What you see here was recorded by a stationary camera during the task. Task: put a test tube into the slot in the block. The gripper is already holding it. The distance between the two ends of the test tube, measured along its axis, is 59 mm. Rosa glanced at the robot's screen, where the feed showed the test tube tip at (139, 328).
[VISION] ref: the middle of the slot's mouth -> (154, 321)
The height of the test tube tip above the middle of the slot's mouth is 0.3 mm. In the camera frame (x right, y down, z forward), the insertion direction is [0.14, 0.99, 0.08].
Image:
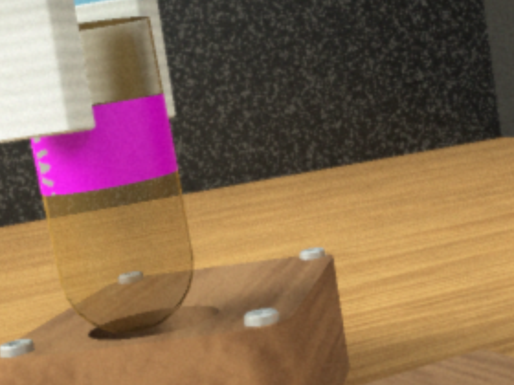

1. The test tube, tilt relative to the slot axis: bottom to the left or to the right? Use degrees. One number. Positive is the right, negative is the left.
1.4
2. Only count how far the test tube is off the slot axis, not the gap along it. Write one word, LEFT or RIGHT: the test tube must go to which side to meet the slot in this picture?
RIGHT
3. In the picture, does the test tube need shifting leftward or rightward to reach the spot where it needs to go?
It needs shifting rightward.
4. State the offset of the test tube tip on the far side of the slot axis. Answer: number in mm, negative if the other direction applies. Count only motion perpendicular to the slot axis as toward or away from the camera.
-5.6
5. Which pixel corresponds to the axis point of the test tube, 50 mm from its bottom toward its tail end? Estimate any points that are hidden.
(90, 74)
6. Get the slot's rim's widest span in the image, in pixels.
133 px
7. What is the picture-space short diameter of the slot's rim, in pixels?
24 px
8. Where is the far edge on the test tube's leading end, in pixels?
(138, 326)
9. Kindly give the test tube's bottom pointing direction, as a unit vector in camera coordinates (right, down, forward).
[0.16, 0.98, 0.12]
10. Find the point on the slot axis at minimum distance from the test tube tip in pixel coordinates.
(154, 320)
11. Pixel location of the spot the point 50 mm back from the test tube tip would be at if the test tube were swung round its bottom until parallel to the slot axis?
(96, 73)
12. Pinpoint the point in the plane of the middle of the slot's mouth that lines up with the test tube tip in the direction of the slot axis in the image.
(139, 330)
